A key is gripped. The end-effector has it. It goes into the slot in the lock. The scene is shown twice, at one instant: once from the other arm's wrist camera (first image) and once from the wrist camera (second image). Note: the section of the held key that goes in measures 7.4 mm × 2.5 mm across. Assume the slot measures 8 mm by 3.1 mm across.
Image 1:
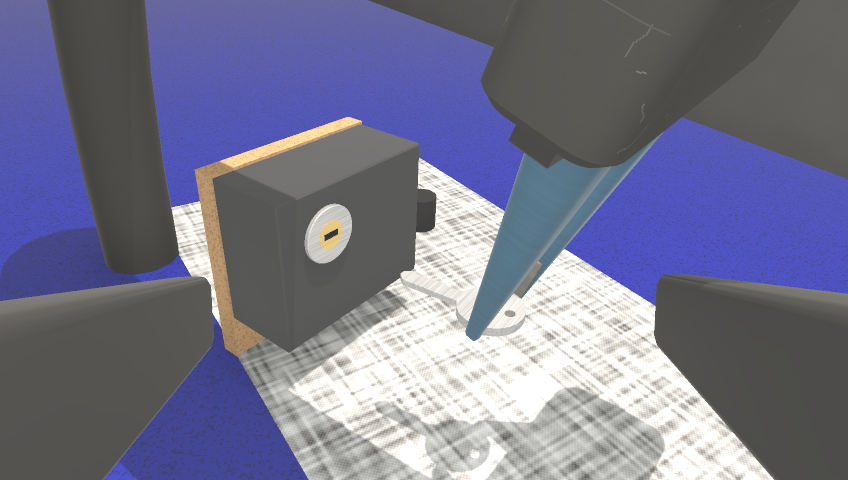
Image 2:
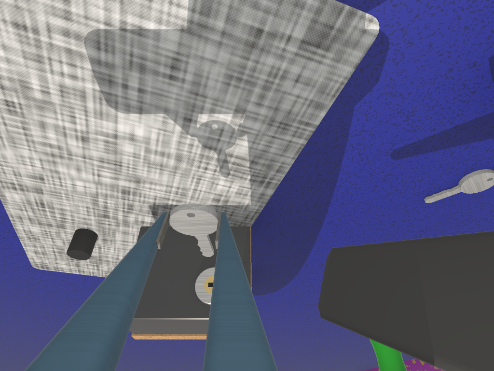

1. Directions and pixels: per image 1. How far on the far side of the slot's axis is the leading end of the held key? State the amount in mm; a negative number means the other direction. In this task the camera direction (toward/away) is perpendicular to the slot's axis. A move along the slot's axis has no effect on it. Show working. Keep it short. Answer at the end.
Image 1: tip at (401, 275), slot at (331, 234)
Image 2: tip at (208, 255), slot at (213, 284)
Let g be the gap along the axis, d the offset away from image 1's camera, and s the offset downward in image 1
s ≈ 2.6 mm
In image 1 it looks 31.4 mm out along the axis: 0.78 g + 0.63 d = 31.4
In image 2 it looks 1.0 mm across the axis (right is positive): -0.55 d + 0.83 s = 1.0
Solving: g = 38.6 mm, d = 2.1 mm
Final answer: +2.1

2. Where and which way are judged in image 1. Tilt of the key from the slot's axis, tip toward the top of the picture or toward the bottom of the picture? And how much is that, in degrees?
down, 3°

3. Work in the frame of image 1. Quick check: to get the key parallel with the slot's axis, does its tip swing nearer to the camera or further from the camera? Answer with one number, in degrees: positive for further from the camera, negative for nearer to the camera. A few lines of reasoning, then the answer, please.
If it were straight, the key would be seen about 59° from end-on
It's seen about 63° from end-on
Its tail end leans 63 - 59 = 4° further from the camera, so its tip points nearer to the camera
Final answer: +4
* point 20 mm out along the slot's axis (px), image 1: (366, 251)
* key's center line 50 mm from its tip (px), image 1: (518, 321)
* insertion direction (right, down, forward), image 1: [-0.79, -0.34, 0.51]
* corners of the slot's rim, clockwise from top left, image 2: (208, 282), (219, 282), (219, 286), (207, 286)
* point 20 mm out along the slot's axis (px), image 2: (211, 272)
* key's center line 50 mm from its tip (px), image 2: (189, 207)
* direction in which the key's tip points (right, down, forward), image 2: [0.09, 0.63, 0.77]
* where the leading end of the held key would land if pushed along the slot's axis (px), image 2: (214, 280)
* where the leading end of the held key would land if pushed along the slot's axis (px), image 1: (331, 241)

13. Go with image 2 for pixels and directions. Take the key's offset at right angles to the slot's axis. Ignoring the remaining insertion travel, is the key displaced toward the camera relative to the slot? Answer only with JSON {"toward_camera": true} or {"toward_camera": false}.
{"toward_camera": false}

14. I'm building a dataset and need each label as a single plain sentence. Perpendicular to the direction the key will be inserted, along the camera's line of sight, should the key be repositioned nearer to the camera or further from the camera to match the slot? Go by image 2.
It should be repositioned nearer to the camera.
